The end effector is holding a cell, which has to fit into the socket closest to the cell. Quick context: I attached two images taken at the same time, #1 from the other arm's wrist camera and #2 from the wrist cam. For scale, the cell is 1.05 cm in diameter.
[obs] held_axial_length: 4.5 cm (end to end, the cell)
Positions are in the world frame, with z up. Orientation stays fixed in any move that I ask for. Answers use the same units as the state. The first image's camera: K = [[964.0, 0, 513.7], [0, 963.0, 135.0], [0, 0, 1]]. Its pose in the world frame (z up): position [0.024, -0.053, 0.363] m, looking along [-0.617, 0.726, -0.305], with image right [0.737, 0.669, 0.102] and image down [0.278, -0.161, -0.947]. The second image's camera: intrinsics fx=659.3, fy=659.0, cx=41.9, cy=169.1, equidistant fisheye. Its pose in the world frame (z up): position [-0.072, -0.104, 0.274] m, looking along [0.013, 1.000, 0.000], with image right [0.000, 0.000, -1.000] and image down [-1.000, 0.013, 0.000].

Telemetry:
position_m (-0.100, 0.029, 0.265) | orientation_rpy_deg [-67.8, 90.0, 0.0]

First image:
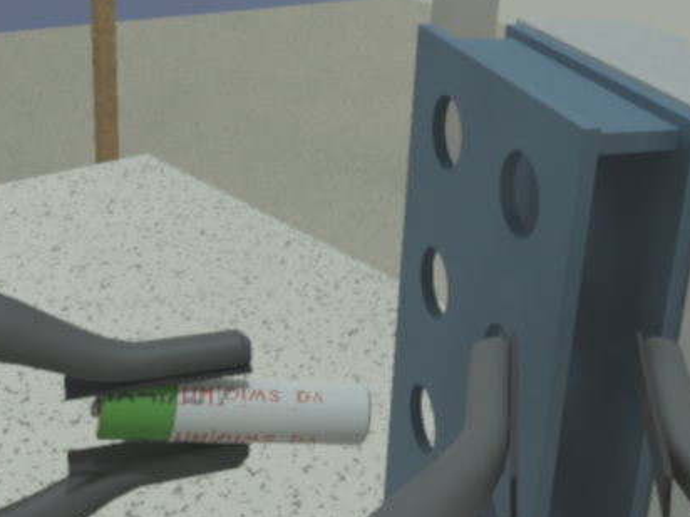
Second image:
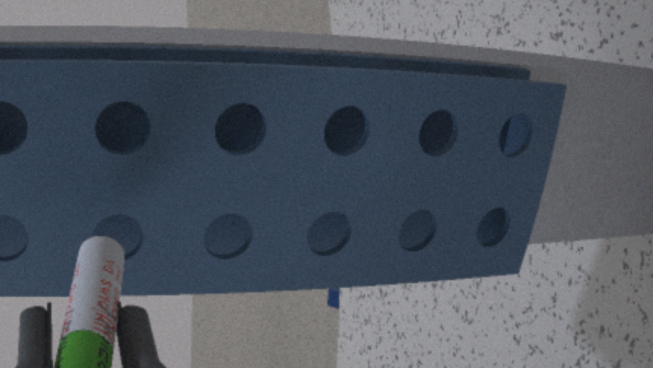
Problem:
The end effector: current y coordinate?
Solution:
0.029 m
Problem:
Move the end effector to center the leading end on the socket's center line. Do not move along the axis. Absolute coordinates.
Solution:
(-0.102, 0.030, 0.260)
